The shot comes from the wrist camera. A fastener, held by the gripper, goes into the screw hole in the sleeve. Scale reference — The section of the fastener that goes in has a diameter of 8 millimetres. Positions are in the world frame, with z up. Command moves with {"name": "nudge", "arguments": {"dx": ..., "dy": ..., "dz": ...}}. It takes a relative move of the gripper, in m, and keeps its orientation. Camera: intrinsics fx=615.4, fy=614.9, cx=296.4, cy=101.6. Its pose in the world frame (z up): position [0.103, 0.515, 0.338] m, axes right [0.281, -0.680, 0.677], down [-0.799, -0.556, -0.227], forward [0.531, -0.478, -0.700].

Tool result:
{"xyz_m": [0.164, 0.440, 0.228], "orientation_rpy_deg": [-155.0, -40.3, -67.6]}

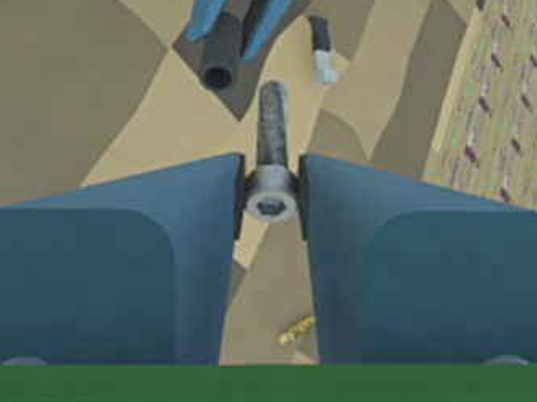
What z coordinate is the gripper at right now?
0.228
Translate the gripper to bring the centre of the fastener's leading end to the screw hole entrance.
{"name": "nudge", "arguments": {"dx": 0.004, "dy": 0.008, "dz": -0.018}}
